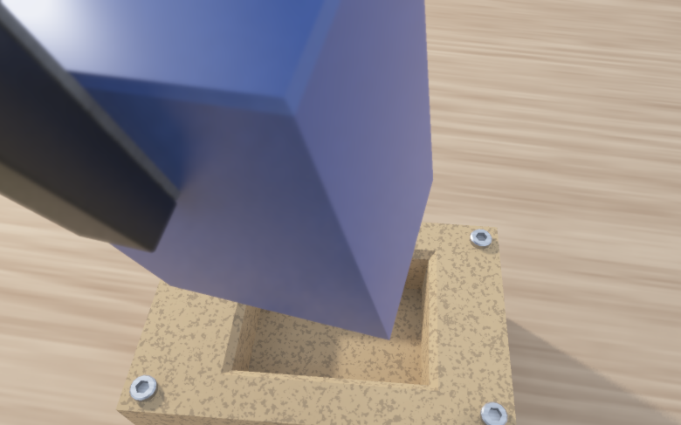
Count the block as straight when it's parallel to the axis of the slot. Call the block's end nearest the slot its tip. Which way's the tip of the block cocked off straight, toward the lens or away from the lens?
Away
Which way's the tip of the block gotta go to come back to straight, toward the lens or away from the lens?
Toward
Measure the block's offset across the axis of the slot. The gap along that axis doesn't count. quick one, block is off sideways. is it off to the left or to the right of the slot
to the left
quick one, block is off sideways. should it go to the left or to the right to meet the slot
to the right
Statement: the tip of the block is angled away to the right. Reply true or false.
true
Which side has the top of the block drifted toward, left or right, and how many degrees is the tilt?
Left, 11°
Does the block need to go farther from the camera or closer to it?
Farther from the camera, by 1 mm.
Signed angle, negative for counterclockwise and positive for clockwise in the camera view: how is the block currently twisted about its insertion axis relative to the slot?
13°
